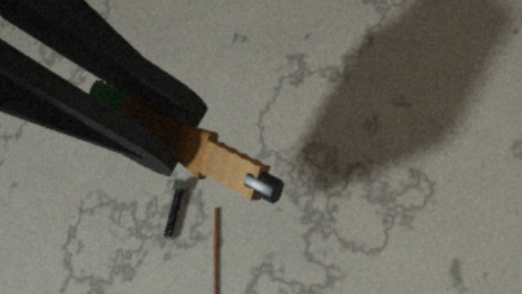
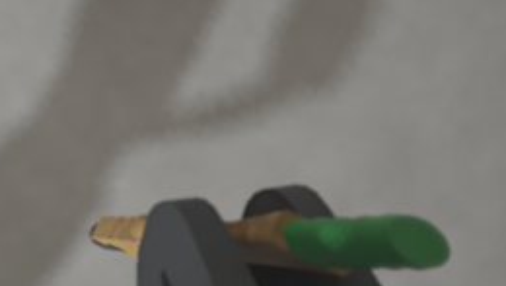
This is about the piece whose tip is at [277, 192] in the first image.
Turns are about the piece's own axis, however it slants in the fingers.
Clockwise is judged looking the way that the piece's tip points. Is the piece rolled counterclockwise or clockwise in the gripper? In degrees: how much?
Clockwise, 29°
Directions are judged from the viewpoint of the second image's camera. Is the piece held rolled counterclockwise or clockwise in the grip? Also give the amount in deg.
Clockwise, 29°
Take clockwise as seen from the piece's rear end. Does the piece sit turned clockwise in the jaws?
Yes
